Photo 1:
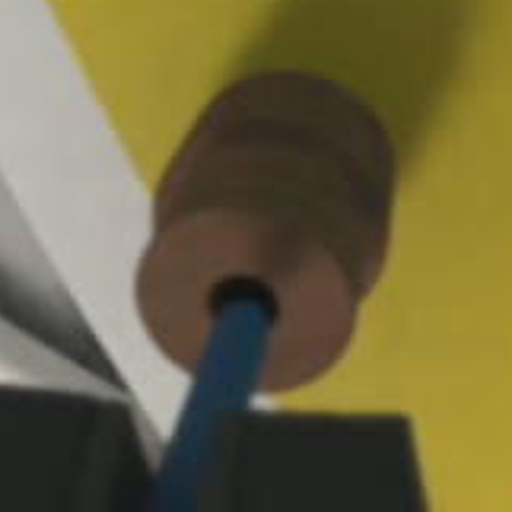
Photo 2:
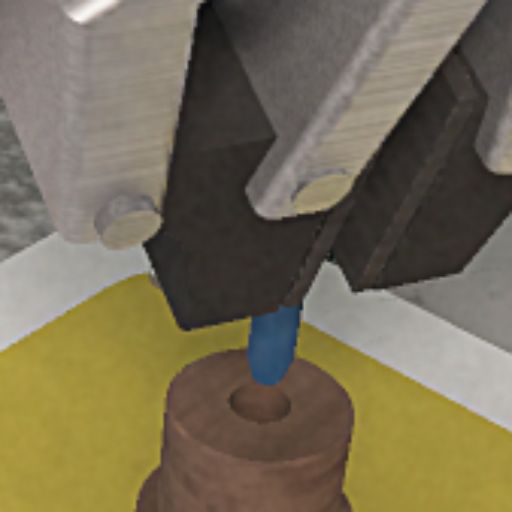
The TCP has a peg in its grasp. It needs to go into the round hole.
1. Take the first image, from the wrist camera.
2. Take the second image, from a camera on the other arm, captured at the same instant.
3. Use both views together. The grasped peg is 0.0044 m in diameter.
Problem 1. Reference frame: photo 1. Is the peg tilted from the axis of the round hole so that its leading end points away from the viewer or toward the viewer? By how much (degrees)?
4° toward

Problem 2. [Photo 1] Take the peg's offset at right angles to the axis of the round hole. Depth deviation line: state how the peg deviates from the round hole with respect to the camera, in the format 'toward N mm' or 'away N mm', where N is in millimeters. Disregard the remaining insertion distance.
toward 0.7 mm

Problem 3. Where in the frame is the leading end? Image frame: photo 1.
(245, 317)

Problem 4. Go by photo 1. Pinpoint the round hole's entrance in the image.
(243, 306)

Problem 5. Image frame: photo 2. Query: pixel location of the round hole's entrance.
(260, 402)

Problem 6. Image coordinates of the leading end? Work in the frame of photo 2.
(267, 375)

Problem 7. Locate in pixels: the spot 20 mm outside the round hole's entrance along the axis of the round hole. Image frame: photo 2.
(283, 228)

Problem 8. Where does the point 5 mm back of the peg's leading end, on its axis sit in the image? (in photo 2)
(273, 335)

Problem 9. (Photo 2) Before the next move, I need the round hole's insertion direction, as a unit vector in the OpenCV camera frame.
[-0.02, 0.79, 0.62]

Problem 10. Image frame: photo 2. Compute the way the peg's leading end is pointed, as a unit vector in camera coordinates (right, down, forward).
[-0.02, 0.74, 0.67]

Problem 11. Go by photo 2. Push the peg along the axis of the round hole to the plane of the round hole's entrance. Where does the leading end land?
(264, 397)

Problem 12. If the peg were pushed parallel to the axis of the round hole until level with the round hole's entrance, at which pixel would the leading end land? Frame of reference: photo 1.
(251, 300)

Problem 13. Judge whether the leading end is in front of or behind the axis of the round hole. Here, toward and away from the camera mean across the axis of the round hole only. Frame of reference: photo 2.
behind

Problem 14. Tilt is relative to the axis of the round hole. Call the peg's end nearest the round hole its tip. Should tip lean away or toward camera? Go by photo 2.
toward
